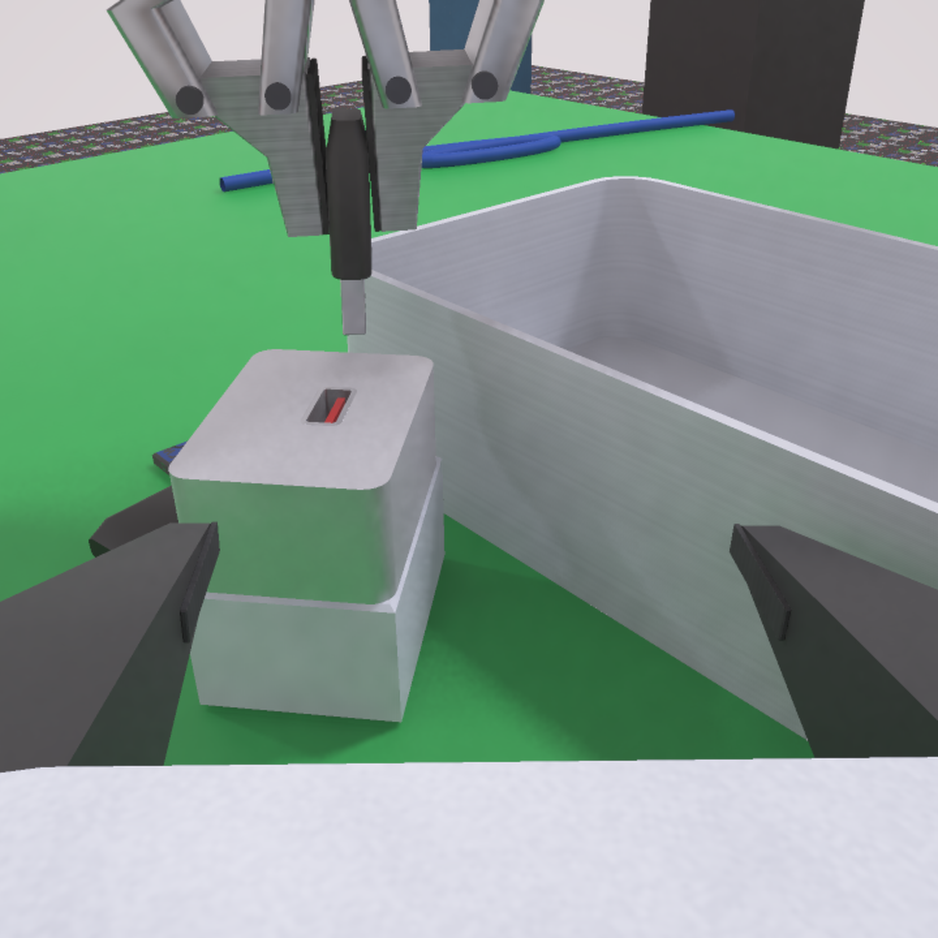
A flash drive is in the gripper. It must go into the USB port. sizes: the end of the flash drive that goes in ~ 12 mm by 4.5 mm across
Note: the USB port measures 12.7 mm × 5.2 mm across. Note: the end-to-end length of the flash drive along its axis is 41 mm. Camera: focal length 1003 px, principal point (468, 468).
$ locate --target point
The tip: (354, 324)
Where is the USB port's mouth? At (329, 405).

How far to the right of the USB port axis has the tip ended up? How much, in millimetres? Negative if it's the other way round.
5.8
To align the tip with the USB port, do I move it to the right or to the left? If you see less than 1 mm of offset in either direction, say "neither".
left
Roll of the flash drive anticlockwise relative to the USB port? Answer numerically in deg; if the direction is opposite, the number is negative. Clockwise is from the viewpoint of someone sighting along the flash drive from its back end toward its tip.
12.5
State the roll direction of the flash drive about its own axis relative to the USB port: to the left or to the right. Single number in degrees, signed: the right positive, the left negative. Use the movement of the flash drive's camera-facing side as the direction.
12.5
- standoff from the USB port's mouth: 2.1 mm
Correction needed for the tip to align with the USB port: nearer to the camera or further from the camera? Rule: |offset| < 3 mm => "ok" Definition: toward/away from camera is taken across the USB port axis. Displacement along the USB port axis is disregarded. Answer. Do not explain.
nearer
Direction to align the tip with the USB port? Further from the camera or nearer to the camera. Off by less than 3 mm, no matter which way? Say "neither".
nearer
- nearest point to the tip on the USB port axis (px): (328, 395)
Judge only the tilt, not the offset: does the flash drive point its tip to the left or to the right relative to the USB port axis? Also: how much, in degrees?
left, 1.7°
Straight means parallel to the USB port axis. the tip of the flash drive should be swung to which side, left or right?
right
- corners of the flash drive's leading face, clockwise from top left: (343, 313), (365, 313), (365, 335), (342, 335)
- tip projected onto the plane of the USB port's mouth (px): (355, 333)
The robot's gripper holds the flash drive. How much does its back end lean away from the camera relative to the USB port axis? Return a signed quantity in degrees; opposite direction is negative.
0.8
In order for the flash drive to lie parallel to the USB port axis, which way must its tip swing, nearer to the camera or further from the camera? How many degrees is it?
further, 0.8°
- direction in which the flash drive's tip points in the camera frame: [-0.02, 0.87, 0.49]
